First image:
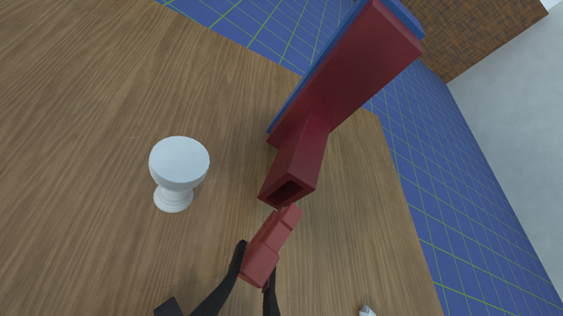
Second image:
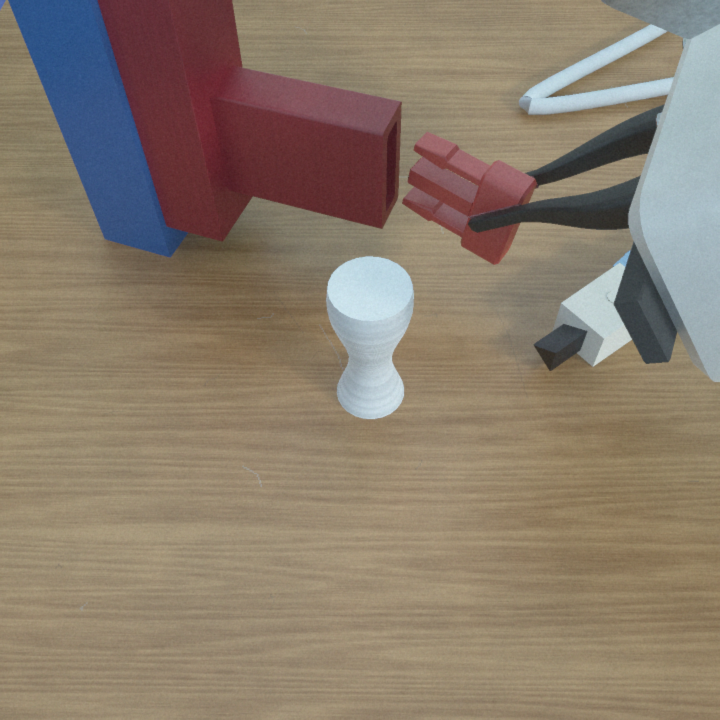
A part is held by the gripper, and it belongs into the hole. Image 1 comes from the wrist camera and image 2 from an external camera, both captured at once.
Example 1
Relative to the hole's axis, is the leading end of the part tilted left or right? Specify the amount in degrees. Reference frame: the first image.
Right, 15°

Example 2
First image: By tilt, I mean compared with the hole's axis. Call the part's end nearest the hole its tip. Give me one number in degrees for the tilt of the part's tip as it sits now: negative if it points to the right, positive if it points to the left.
-15°
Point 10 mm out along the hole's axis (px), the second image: (421, 175)
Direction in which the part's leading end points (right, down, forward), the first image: [0.53, -0.64, 0.55]
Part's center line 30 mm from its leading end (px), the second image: (493, 212)
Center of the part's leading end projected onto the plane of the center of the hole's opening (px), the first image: (289, 202)
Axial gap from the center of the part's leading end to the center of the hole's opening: 5 mm

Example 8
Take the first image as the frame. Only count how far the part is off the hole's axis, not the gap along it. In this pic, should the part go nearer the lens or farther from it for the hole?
Nearer

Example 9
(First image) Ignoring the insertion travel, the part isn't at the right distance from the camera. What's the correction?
Bring it closer to the camera.
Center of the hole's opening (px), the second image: (391, 168)
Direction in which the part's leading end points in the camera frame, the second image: [-0.82, -0.52, 0.22]
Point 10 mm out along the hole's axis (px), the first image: (277, 210)
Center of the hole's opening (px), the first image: (282, 194)
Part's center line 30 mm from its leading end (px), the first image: (253, 260)

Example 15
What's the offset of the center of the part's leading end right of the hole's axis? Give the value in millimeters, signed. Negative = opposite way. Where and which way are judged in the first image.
5
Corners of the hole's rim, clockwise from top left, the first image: (264, 199), (290, 179), (305, 188), (277, 206)
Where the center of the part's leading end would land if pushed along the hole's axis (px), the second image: (398, 165)

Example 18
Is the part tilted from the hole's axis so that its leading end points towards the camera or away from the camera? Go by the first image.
Towards

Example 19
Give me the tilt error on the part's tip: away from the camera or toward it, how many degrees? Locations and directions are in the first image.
Toward the camera, 3°
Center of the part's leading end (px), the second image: (414, 169)
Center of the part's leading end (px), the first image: (286, 211)
